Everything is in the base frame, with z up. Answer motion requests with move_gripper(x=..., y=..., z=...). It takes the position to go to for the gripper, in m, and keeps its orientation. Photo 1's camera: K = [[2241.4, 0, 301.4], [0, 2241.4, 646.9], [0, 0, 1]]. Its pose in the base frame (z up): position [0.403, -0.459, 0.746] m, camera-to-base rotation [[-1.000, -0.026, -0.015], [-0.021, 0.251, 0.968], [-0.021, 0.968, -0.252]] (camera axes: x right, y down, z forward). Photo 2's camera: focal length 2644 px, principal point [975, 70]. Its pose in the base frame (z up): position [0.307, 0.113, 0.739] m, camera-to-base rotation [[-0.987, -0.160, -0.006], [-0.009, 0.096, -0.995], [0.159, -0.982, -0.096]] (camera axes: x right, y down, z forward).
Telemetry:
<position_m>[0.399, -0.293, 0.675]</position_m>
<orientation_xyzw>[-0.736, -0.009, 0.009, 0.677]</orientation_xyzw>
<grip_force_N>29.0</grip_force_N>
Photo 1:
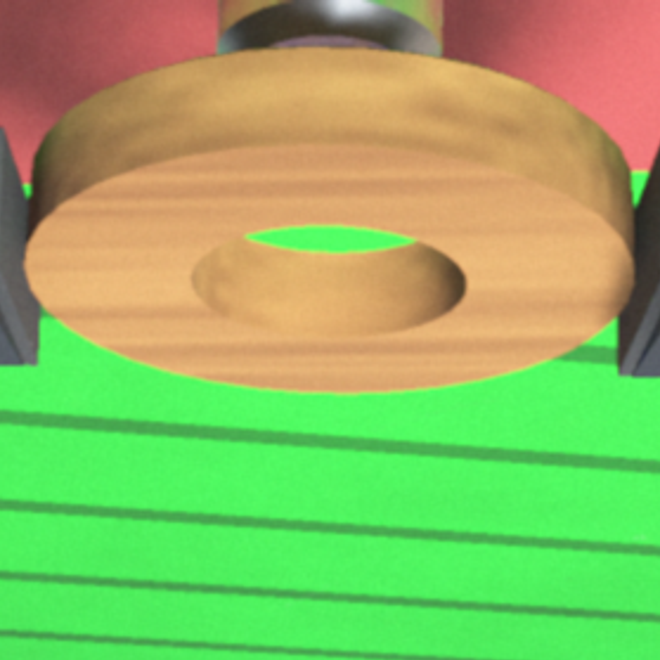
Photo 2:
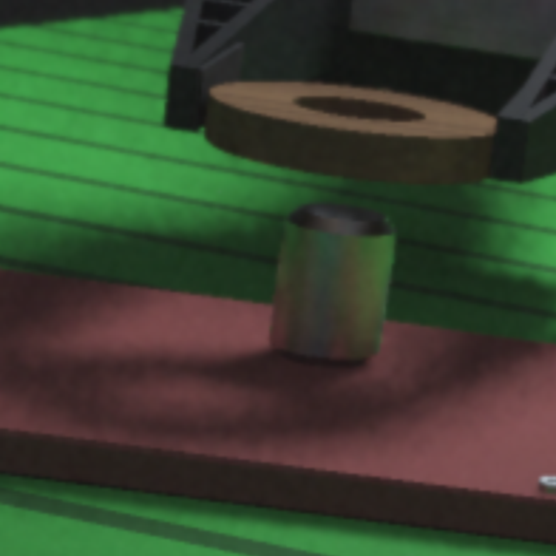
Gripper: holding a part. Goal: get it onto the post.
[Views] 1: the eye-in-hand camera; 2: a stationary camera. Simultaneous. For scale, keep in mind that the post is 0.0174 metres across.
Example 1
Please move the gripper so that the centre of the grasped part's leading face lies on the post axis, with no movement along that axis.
move_gripper(x=0.399, y=-0.293, z=0.675)
